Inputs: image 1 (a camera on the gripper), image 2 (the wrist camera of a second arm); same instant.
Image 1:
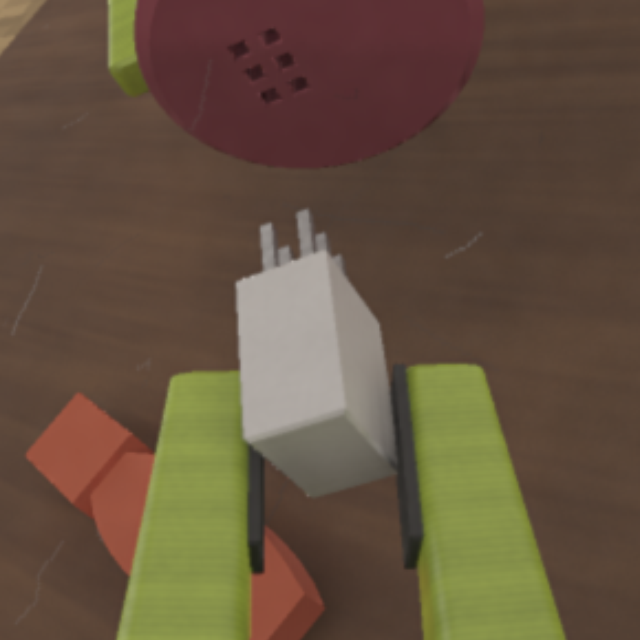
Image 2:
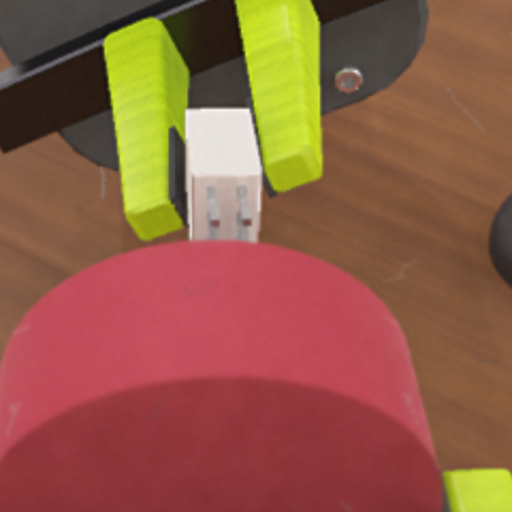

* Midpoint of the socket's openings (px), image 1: (270, 68)
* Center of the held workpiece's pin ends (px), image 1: (303, 244)
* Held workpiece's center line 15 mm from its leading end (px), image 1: (319, 385)
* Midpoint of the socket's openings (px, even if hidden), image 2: (258, 386)
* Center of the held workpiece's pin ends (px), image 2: (230, 248)
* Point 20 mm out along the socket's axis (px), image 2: (243, 247)
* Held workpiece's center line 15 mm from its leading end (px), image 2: (220, 174)
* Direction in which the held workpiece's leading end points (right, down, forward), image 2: [0.02, 0.63, -0.78]
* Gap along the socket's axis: 23.2 mm
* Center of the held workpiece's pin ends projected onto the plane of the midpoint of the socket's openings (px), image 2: (245, 406)
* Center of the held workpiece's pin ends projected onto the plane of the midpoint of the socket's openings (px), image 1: (291, 83)

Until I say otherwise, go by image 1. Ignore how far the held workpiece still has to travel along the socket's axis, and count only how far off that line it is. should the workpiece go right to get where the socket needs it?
no

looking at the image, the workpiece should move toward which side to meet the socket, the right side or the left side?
the left side

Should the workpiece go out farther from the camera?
No

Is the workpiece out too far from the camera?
Yes

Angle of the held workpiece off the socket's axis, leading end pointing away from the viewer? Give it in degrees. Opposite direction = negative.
-1

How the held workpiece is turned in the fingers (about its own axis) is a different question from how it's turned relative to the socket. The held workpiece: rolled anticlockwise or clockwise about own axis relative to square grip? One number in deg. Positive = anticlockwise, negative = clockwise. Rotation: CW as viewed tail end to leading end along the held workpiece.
25

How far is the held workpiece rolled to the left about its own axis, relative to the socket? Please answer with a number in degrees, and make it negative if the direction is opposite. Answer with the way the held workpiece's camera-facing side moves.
0

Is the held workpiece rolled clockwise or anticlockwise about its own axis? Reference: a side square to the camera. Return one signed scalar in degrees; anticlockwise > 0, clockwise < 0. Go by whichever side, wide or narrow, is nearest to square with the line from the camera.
21

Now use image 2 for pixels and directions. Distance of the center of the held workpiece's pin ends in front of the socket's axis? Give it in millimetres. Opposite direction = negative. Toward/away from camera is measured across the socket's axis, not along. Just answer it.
-2.7

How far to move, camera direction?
2.7 mm toward the camera.
